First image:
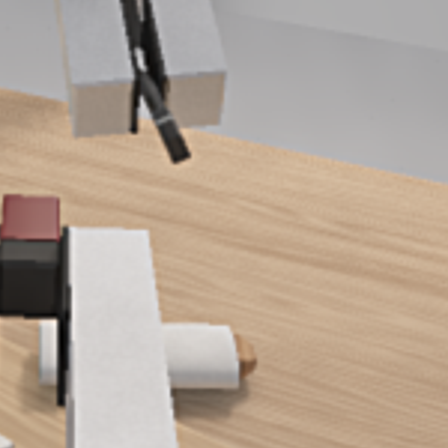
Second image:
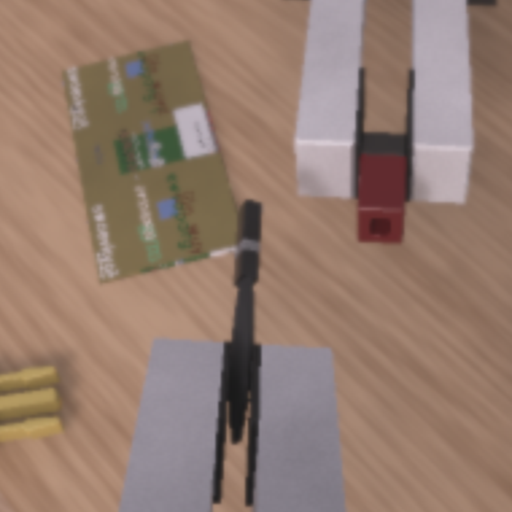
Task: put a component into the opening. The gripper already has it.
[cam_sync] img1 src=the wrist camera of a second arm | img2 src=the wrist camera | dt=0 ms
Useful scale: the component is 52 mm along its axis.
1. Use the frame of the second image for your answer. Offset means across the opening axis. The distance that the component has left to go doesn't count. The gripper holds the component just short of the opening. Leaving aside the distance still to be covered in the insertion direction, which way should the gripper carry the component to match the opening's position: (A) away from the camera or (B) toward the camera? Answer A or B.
A
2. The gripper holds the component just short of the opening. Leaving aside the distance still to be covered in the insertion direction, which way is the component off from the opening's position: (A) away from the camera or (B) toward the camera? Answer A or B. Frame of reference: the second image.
B
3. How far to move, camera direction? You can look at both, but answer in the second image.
10 mm away from the camera.
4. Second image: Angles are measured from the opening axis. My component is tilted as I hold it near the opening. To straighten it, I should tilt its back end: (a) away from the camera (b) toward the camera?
b
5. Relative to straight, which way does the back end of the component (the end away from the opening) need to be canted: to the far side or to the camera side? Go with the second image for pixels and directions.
Camera side
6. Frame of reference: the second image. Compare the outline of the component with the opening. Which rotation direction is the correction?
Counterclockwise
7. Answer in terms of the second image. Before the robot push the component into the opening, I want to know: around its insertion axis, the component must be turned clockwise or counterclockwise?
Counterclockwise
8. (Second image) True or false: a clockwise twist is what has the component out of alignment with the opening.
True
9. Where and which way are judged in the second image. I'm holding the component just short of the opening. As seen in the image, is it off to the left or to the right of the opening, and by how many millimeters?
To the left, 28 mm
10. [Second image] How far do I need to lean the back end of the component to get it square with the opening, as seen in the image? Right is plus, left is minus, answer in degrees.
-4°
